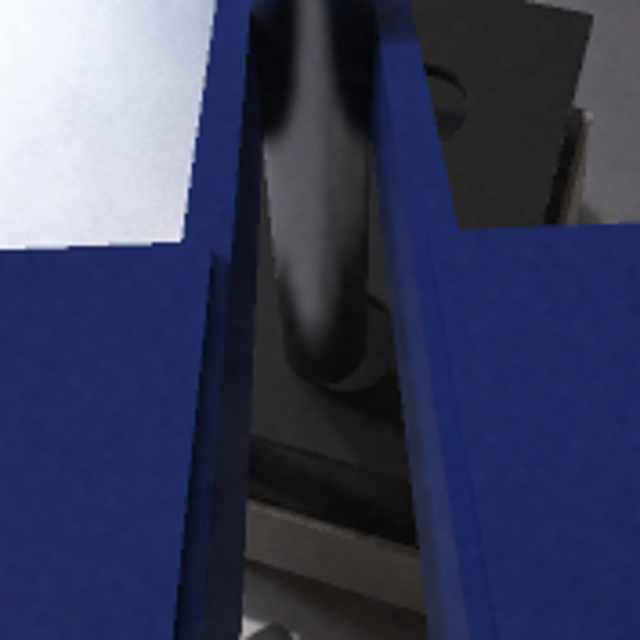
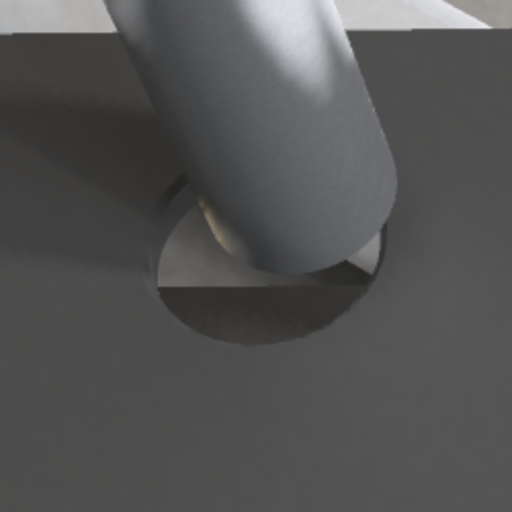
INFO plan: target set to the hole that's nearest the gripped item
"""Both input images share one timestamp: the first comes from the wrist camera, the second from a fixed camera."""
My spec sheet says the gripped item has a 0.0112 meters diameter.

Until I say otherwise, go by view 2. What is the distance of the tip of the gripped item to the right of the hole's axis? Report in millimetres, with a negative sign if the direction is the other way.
2.9
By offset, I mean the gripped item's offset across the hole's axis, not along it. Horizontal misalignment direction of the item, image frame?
right
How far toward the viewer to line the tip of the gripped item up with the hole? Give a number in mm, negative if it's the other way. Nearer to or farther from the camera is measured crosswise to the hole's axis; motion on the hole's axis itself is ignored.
1.2
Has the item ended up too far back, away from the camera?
Yes
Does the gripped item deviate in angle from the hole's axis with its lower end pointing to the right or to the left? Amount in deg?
4° right
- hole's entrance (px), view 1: (347, 340)
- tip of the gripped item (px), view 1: (324, 343)
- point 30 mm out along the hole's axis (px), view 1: (328, 237)
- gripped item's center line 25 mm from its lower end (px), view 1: (321, 256)
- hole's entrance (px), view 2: (263, 242)
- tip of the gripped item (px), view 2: (301, 191)
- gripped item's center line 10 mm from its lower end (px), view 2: (259, 92)
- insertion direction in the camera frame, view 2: [0.03, 0.48, 0.87]
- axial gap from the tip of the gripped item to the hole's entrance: 2.2 mm
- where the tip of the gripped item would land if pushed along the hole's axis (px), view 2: (307, 213)
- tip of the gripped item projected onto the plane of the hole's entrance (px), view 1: (325, 349)
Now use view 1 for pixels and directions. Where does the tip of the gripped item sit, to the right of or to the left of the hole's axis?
left
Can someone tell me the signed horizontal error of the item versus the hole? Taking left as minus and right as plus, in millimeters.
-3.1 mm
